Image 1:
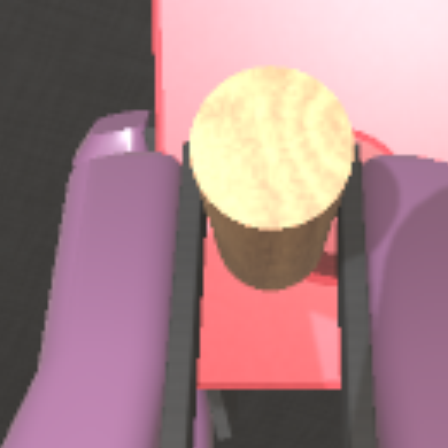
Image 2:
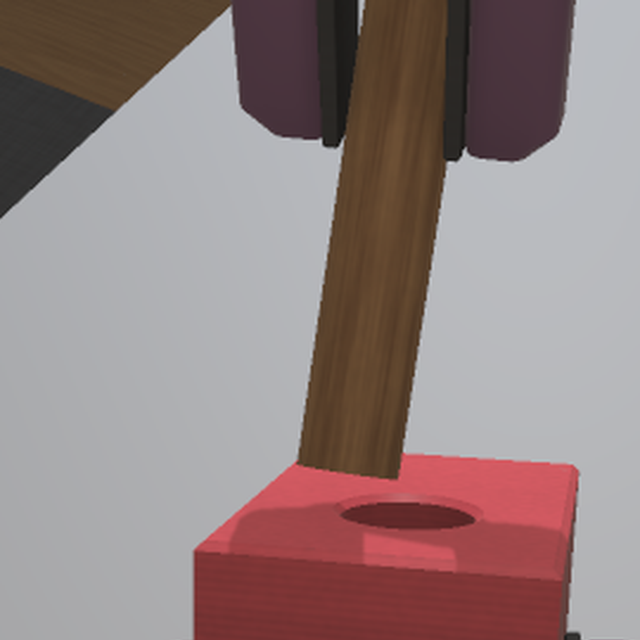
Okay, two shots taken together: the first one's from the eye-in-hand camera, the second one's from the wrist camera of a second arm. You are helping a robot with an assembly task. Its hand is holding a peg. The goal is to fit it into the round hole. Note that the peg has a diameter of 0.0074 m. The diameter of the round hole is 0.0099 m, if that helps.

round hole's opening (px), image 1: (335, 206)
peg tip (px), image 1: (270, 236)
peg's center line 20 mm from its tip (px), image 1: (270, 206)
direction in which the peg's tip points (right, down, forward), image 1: [0.02, 0.19, 0.98]
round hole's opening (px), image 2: (408, 510)
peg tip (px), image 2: (347, 472)
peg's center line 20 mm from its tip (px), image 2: (390, 188)
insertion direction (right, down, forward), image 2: [-0.03, 0.96, 0.28]
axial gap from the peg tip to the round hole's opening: 2.9 mm
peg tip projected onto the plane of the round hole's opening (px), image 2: (346, 511)
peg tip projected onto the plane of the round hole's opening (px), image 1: (274, 231)
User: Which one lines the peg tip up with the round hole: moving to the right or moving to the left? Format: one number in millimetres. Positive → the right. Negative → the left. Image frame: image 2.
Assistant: 4.5
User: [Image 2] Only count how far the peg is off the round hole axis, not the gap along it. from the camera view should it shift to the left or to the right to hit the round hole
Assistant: to the right
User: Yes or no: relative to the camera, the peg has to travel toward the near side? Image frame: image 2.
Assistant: No
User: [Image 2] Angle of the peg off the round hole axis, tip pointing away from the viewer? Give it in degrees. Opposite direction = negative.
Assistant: -10.5
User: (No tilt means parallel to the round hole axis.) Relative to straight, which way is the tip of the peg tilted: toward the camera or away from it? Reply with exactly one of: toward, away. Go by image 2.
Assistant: toward
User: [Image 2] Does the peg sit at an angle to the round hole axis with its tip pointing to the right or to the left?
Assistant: left
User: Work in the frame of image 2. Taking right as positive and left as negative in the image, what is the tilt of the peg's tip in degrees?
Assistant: -6.7°
